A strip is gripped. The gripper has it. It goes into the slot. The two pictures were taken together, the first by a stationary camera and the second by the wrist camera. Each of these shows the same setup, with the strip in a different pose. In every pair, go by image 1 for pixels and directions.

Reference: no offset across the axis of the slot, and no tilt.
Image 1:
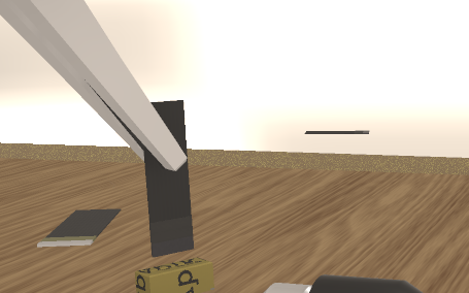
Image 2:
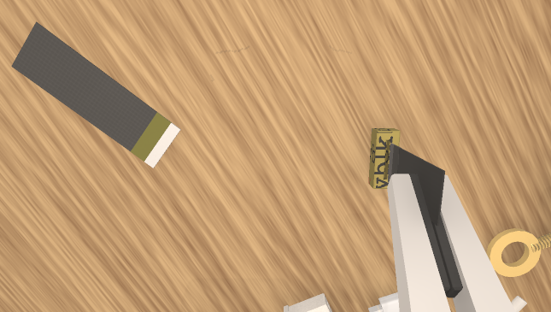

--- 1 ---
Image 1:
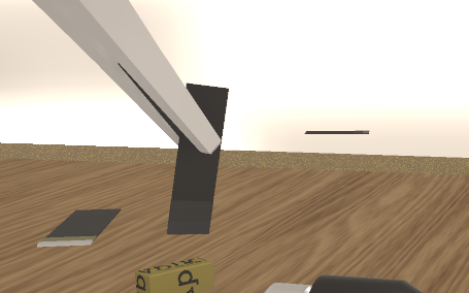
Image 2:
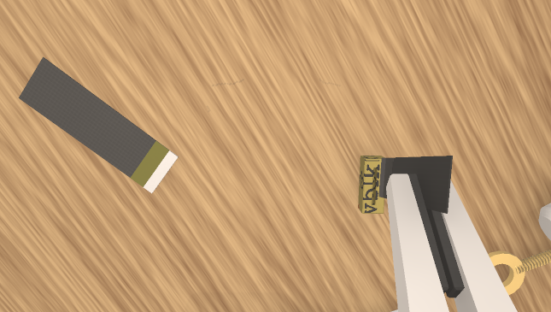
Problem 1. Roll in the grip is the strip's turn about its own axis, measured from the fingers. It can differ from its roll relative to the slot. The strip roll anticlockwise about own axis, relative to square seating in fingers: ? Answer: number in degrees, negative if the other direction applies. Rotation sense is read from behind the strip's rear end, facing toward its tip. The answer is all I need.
-3.4
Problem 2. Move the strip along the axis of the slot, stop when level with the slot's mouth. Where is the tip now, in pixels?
(190, 262)

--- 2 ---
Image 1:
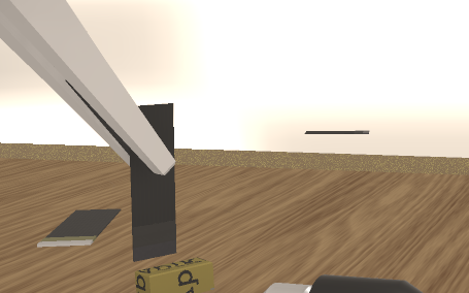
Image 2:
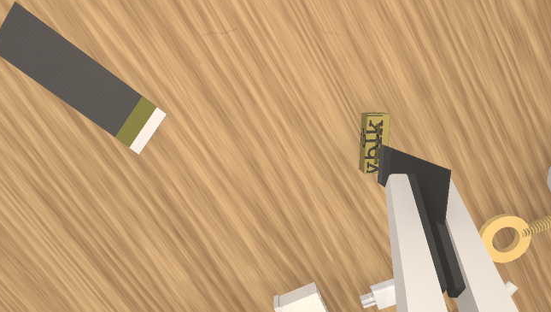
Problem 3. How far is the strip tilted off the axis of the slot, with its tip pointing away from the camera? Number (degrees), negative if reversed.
4.3
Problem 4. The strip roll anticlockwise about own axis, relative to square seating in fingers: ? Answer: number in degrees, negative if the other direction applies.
0.0
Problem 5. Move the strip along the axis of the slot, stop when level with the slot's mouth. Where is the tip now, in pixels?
(156, 270)
